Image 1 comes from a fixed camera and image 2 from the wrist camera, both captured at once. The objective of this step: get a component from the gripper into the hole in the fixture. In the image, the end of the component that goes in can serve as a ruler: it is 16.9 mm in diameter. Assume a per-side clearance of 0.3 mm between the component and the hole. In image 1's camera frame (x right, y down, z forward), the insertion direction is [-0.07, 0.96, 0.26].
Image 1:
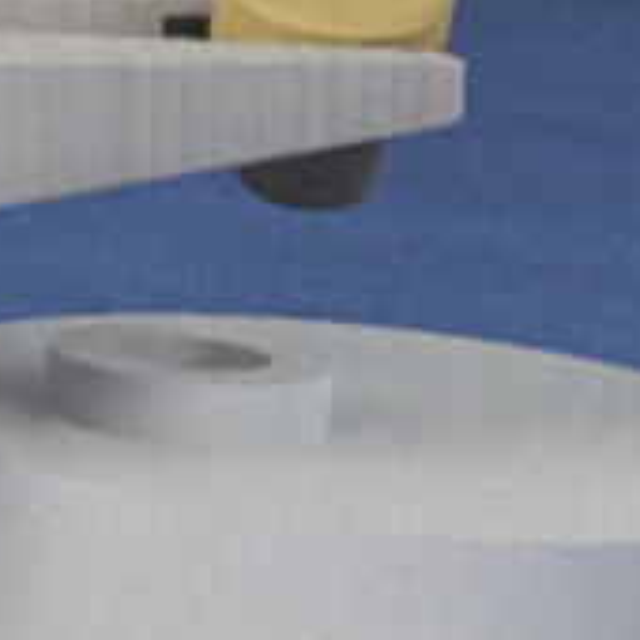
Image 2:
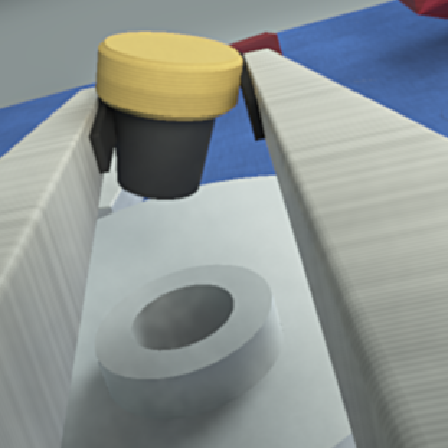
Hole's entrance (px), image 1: [190, 352]
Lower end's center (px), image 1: [303, 175]
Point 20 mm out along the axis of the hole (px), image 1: [209, 165]
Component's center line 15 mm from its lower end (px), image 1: [324, 49]
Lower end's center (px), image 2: [158, 181]
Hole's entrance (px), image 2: [182, 315]
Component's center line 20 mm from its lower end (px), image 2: [169, 69]
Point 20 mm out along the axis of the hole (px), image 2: [146, 204]
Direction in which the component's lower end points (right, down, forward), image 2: [-0.10, 0.96, 0.25]
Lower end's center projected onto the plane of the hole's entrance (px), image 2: [190, 282]
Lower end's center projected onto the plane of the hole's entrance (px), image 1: [282, 360]
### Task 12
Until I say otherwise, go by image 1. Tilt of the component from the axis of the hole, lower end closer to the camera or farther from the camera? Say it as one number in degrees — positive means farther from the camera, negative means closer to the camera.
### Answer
+22.0
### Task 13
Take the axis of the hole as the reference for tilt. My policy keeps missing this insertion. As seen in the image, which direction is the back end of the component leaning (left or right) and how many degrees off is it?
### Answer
Right, 2.5 degrees
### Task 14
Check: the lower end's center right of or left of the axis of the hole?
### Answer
Right
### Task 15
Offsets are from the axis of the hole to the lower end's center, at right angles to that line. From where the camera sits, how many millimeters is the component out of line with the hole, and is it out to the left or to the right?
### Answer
10 mm, to the right
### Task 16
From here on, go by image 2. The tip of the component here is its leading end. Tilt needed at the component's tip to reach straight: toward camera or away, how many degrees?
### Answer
Toward, 6.5°
